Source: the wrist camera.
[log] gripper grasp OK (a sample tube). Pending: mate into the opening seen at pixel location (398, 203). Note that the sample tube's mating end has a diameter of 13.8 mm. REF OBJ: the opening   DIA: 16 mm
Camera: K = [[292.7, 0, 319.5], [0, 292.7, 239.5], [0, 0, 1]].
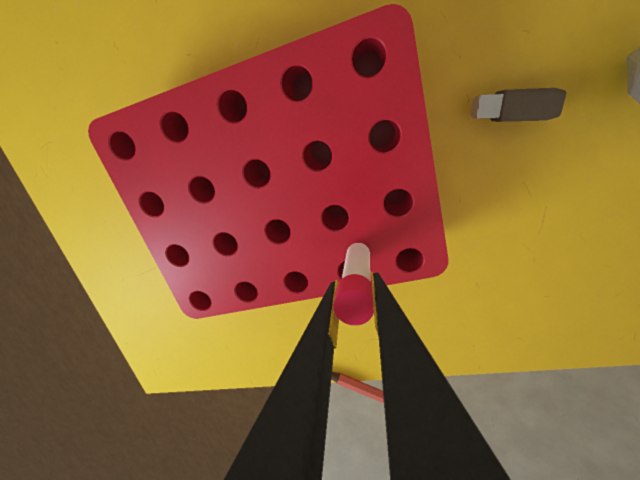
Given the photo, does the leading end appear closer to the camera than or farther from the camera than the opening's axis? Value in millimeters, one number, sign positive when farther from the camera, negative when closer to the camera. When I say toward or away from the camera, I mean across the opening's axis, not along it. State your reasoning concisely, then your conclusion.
Leading end at (358, 253), opening at (398, 203)
Gap along the axis ≈ 1.6 mm
Pushed straight in, it lands at (358, 251)
Its miss has a component of 42.4 px farther from the camera
Scale that way ≈ 1.59 px/mm
Offset = 42.4 / 1.59 = 26.7 mm
Answer: 26.7
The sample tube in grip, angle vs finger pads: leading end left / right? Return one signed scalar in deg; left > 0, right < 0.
0
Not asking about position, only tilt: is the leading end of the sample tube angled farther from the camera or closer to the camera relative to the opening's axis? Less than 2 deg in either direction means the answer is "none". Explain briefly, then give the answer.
If it were straight, the sample tube would be seen about 25° from end-on
It's seen about 21° from end-on
Its tail end leans 25 - 21 = 4° closer to the camera, so its leading end points farther from the camera
Answer: Farther
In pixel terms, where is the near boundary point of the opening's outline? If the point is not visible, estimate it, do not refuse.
(396, 189)
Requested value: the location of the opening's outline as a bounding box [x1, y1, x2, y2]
[383, 189, 413, 216]
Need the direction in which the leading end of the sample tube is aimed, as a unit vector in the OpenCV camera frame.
[0.15, -0.31, 0.94]
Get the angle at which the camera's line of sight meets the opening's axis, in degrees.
17 deg
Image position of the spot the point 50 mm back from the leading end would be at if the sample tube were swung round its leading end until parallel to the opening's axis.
(357, 300)
